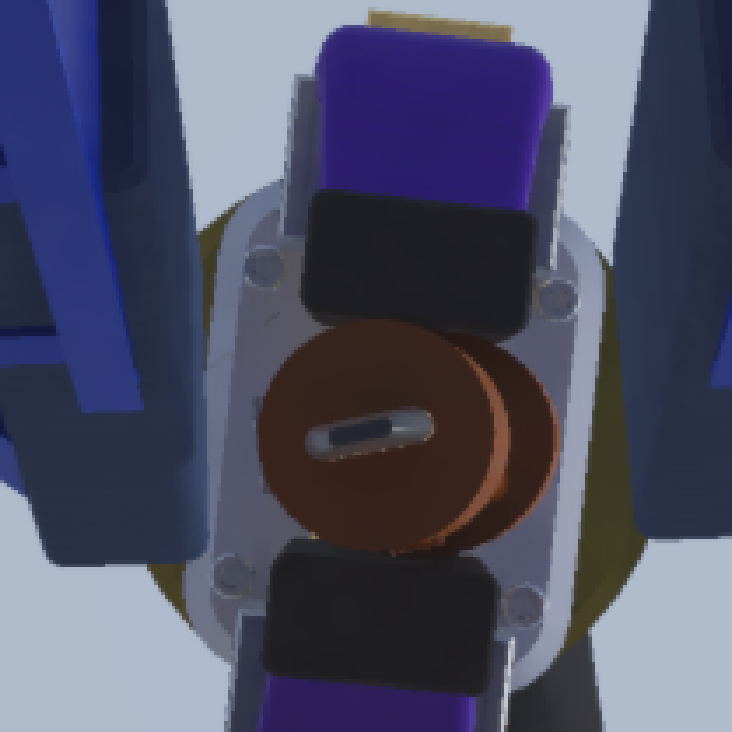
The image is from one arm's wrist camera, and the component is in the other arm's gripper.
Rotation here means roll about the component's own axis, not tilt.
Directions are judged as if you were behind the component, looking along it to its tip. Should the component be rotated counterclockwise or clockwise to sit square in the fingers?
Counterclockwise
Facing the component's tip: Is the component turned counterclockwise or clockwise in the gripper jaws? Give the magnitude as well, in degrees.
Counterclockwise, 18°
